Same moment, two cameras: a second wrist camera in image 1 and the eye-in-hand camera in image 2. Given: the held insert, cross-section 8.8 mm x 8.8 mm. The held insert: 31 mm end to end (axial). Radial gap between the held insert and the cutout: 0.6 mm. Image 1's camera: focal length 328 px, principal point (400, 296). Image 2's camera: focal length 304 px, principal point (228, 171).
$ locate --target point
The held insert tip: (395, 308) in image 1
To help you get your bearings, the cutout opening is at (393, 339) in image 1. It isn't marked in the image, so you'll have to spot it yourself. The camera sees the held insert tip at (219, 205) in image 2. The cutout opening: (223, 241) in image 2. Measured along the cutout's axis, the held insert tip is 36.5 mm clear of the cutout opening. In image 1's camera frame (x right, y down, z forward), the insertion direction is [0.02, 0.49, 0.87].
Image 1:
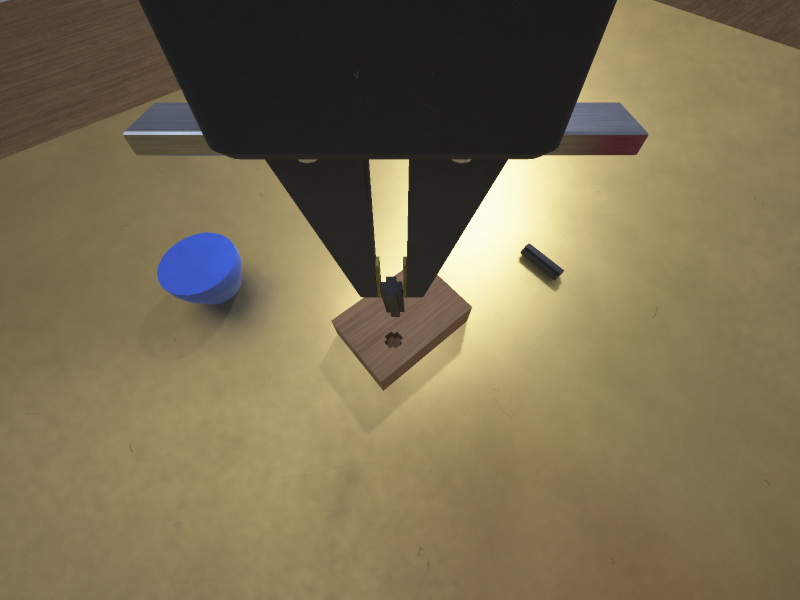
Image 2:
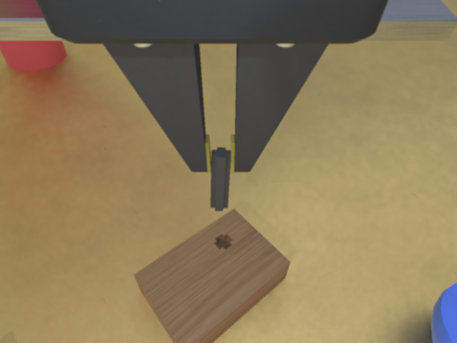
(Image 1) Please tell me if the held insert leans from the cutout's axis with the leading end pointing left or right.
Right
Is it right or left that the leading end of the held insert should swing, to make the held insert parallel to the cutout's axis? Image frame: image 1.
Left
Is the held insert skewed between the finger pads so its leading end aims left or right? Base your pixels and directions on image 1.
Right
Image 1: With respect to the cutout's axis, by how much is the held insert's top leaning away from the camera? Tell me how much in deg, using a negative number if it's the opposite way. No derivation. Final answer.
-10
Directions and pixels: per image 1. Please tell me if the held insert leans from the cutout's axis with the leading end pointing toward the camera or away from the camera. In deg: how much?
Away, 10°
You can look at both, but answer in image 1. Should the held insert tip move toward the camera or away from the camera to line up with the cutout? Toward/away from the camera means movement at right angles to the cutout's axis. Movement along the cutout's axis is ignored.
Toward
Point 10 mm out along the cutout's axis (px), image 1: (392, 333)
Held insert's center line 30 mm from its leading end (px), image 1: (391, 287)
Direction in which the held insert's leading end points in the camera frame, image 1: [0.05, 0.32, 0.95]
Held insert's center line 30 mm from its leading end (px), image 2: (221, 153)
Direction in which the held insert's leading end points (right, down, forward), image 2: [-0.05, 0.83, 0.56]
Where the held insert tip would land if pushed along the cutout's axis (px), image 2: (219, 244)
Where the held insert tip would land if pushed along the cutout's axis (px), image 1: (397, 336)
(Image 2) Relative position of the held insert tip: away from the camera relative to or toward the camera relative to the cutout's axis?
Toward
